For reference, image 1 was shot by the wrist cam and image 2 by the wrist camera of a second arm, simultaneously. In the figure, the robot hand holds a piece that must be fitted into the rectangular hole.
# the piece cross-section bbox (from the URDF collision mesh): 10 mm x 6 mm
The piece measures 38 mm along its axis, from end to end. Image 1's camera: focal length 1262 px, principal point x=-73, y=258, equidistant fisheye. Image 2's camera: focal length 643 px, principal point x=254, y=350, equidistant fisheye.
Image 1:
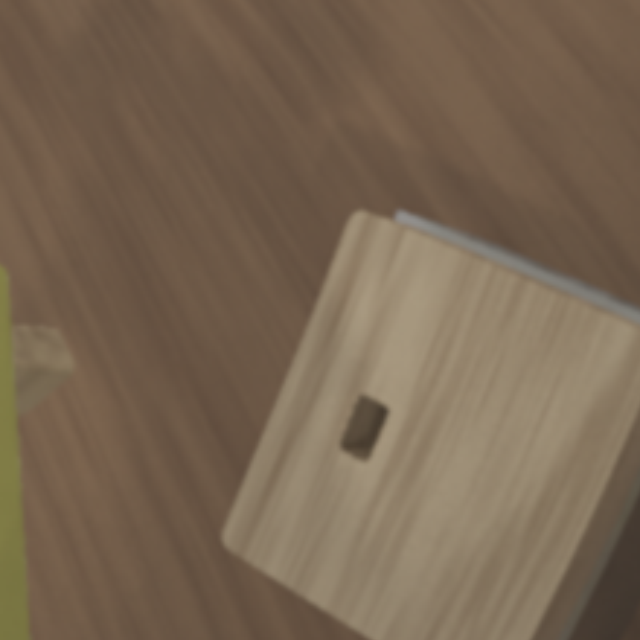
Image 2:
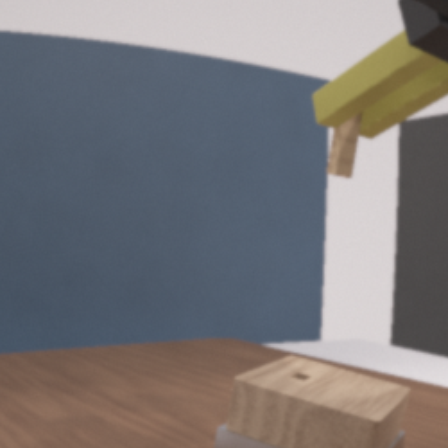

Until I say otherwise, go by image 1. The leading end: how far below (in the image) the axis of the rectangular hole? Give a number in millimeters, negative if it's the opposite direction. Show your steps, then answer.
Leading end at x=40, y=372, rectangular hole at x=363, y=428
Gap along the axis ≈ 83.6 mm
Pushed straight in, it lands at x=366, y=387
Its miss has a component of 41.3 px up in the image
Scale that way ≈ 6.06 px/mm
Offset = 41.3 / 6.06 = 6.8 mm
=> -6.8
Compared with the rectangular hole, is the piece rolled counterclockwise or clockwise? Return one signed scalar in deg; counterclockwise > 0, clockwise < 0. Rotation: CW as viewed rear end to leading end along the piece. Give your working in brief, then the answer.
Across its leading end, its midline runs from x=31, y=353 to x=49, y=392
Matched to the rectangular hole, that would run from x=24, y=363 to x=56, y=382
So it's rolled about 32° clockwise
=> -32
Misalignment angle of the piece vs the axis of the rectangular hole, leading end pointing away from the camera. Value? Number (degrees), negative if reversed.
-1
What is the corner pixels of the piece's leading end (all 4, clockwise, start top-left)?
x=5, y=375, x=57, y=330, x=76, y=369, x=23, y=414
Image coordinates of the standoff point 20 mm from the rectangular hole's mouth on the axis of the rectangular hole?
x=307, y=429
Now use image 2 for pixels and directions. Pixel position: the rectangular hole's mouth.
x=301, y=376
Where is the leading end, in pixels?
x=339, y=176
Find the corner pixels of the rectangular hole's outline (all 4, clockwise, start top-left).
x=289, y=376, x=298, y=372, x=312, y=376, x=304, y=380
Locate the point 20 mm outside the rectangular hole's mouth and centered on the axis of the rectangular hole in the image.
x=310, y=329
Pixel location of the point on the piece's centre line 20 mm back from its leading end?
x=347, y=128
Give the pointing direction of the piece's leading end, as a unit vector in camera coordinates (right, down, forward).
[-0.16, 0.96, 0.22]
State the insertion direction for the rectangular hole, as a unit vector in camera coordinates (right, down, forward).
[-0.18, 0.96, 0.22]
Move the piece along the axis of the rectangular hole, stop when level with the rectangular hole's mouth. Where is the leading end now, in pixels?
x=300, y=372
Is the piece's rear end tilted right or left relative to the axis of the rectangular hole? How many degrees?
left, 1°
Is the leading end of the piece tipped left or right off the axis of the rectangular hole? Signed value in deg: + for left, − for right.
-1
